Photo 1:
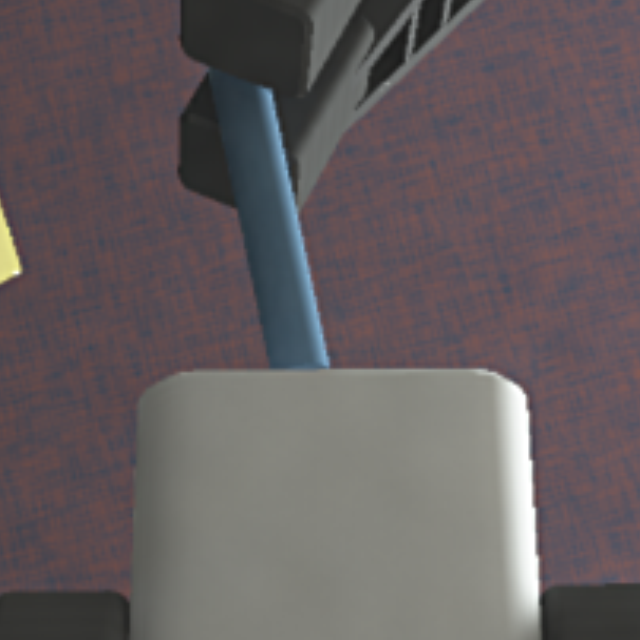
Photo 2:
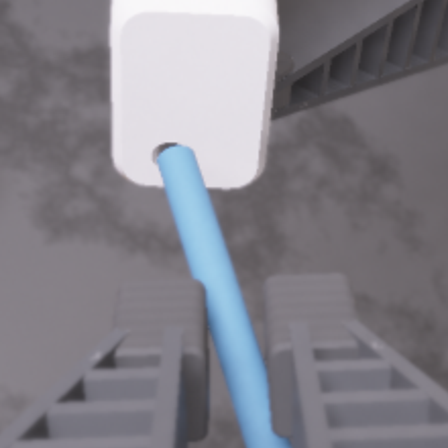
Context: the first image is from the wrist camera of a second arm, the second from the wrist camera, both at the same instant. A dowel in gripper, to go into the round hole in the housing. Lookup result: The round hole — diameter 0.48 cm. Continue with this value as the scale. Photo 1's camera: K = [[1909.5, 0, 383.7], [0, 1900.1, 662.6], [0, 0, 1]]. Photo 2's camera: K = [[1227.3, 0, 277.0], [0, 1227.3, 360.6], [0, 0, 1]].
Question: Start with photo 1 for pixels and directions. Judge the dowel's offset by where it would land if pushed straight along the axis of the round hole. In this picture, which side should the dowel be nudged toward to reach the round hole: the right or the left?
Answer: It should be nudged toward the left.
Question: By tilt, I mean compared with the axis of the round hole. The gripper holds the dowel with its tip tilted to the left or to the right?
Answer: The tip is tilted to the right.
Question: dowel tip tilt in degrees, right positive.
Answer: 11
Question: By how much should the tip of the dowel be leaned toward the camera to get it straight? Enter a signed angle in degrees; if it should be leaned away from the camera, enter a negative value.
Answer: 15°
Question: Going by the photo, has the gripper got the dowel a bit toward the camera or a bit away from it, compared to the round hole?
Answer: A bit toward the camera, 1 mm.
